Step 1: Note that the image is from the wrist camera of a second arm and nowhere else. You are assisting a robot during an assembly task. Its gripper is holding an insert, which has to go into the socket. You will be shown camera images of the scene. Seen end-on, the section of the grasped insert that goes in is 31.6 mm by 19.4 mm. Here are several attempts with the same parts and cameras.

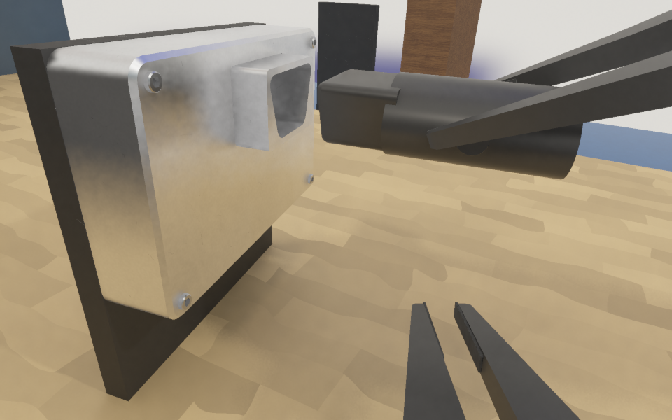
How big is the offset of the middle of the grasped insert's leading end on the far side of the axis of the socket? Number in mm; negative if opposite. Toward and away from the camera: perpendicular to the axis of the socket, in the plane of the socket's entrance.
0
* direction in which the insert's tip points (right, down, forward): [-0.95, -0.18, 0.27]

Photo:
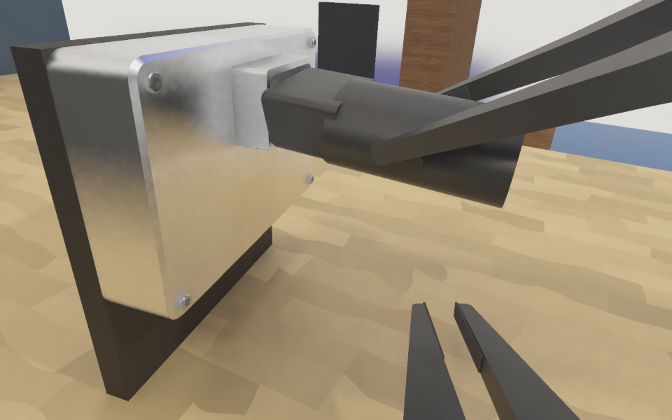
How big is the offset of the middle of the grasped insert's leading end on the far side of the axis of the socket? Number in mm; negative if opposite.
-8
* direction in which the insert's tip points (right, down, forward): [-0.92, -0.27, 0.30]

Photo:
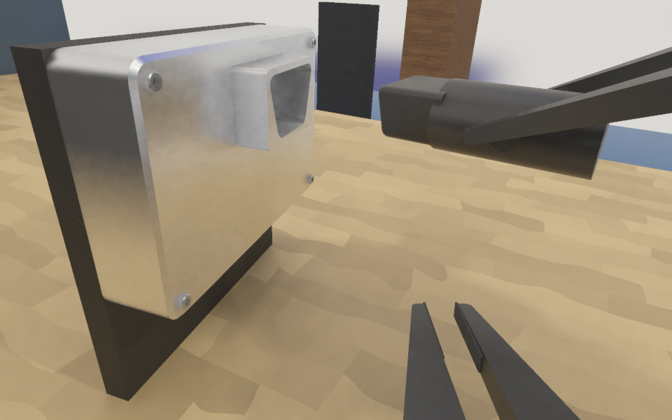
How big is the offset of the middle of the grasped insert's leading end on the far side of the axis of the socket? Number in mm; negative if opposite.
+31
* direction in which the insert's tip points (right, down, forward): [-0.83, -0.26, 0.49]

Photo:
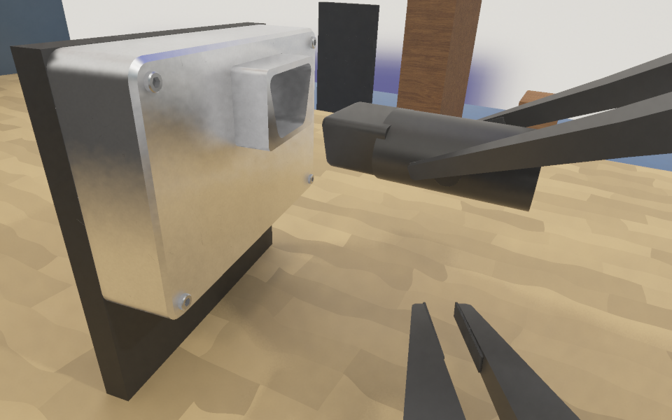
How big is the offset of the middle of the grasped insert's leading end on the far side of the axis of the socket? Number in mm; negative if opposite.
+21
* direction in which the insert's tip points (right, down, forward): [-0.90, -0.23, 0.38]

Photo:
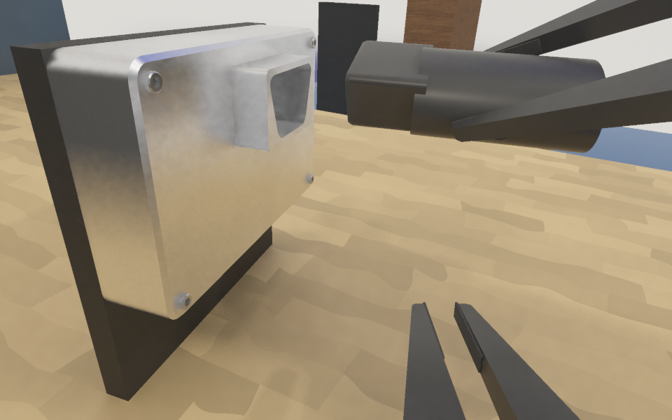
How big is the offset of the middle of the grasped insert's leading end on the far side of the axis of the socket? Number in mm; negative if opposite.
+4
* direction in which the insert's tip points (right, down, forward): [-0.97, -0.14, 0.18]

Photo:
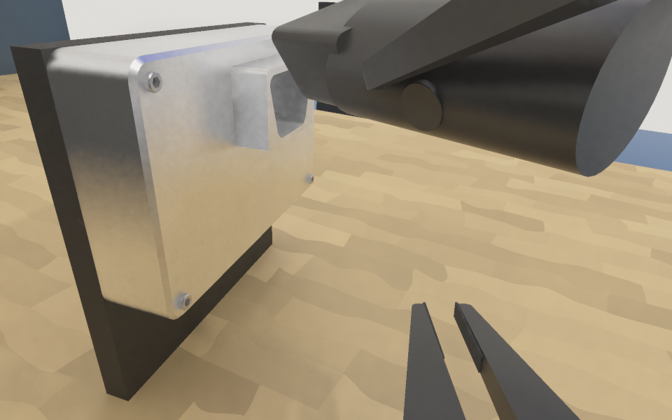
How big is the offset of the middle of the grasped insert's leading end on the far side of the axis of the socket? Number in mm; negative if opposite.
-26
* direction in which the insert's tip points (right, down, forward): [-0.67, -0.33, 0.67]
